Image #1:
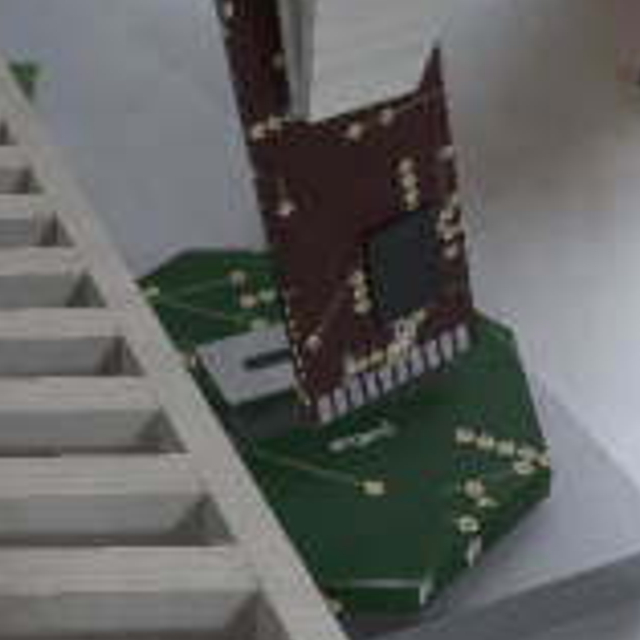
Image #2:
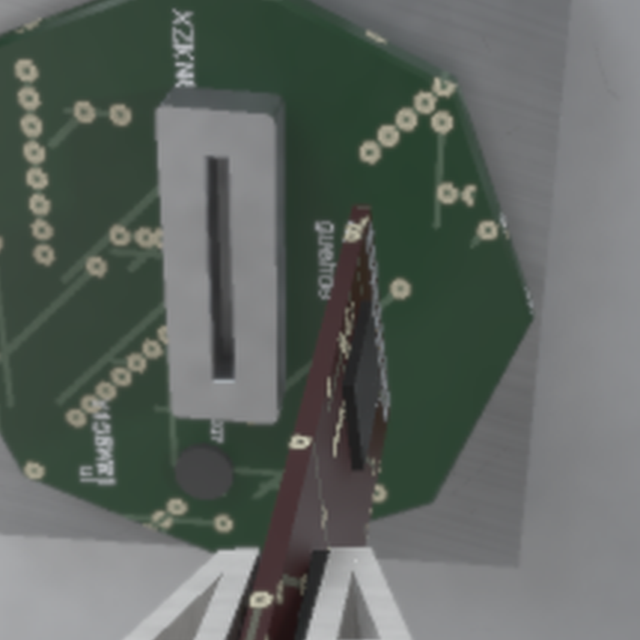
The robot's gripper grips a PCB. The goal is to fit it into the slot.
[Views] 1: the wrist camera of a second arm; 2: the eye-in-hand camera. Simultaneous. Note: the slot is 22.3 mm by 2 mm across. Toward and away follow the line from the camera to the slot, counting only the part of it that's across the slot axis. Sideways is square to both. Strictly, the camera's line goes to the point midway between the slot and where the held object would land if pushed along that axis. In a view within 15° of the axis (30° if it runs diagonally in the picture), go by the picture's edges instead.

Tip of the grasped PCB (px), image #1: (392, 383)
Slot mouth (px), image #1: (329, 342)
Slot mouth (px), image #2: (220, 274)
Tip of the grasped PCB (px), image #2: (372, 312)
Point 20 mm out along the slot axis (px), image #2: (183, 359)
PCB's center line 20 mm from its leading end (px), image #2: (345, 439)
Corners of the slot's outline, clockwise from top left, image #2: (205, 158), (227, 159), (233, 381), (213, 379)
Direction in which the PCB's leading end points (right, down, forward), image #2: [0.04, -0.68, 0.73]
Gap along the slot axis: 0.62 cm
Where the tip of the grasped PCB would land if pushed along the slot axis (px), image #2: (377, 287)
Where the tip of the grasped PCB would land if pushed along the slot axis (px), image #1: (390, 424)
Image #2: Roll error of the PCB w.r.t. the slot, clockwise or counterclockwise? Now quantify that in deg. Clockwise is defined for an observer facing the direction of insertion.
6° counterclockwise
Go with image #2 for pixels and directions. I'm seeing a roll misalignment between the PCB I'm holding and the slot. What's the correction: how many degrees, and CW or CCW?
6° CW
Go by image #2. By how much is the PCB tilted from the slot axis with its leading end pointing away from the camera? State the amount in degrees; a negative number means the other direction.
-10
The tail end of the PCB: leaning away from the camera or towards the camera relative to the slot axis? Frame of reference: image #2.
Away
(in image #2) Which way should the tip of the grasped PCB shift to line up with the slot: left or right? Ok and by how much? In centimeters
1.46 cm left
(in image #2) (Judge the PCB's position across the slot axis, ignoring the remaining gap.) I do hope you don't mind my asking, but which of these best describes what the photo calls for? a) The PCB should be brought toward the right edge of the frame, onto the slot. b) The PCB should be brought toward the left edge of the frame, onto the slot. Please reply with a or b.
b
